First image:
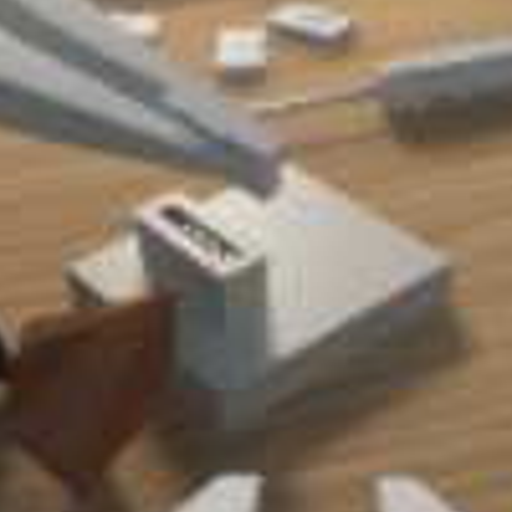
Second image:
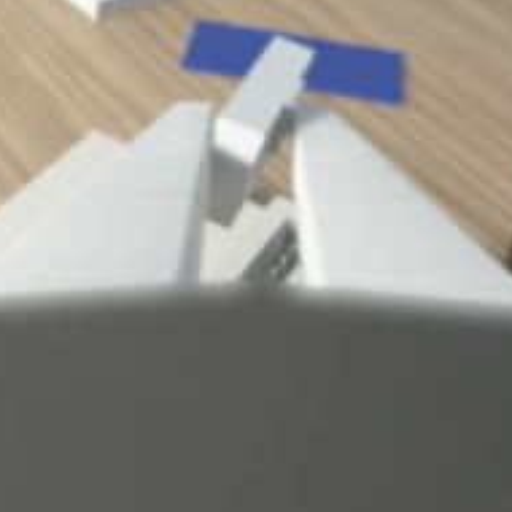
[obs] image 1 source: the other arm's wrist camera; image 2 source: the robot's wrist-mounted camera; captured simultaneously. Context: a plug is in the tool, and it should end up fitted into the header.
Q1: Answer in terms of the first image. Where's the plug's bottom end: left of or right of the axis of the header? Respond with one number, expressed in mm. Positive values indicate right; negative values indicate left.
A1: 6.9
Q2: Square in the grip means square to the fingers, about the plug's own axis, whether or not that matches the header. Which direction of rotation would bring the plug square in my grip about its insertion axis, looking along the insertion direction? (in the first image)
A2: Counterclockwise
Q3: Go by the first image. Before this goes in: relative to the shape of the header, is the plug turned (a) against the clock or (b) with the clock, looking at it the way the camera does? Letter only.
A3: a
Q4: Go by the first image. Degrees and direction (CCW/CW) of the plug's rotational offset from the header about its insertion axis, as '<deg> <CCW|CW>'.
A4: 12 CCW
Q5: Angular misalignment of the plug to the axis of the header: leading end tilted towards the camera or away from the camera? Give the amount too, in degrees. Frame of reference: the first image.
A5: away, 13°
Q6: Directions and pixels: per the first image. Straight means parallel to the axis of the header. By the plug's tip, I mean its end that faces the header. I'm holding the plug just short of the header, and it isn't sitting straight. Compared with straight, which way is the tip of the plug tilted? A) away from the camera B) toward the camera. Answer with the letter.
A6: A
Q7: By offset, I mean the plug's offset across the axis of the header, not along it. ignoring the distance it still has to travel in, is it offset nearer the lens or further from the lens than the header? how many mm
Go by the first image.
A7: further from the lens, 1.6 mm
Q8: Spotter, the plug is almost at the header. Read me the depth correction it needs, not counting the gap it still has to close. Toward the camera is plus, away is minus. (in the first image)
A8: +1.6 mm
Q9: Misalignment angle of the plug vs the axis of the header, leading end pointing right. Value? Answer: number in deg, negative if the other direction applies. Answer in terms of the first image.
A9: -1
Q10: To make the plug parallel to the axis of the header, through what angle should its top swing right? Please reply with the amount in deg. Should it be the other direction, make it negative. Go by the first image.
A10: -1
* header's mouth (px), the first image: (198, 231)
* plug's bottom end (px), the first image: (224, 171)
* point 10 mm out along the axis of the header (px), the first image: (194, 193)
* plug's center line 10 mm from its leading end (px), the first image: (223, 136)
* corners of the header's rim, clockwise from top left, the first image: (153, 211), (173, 201), (246, 252), (225, 263)
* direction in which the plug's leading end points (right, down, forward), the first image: [-0.02, 0.63, 0.78]
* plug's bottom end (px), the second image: (239, 173)
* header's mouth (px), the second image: (261, 280)
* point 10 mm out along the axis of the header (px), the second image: (268, 226)
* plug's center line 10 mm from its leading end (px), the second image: (260, 111)
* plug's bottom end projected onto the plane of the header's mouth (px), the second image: (229, 249)
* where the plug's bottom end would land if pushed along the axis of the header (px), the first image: (229, 224)
